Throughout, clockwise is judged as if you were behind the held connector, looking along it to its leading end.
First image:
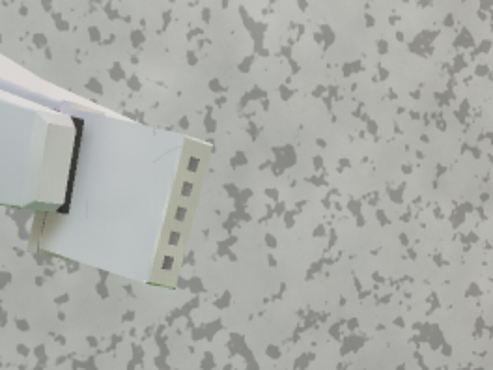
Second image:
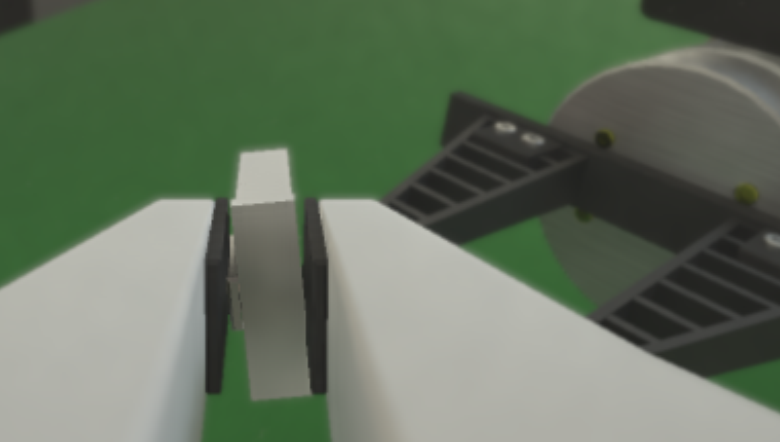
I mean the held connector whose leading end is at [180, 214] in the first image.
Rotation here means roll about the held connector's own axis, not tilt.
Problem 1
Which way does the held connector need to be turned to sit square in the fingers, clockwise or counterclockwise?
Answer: Clockwise
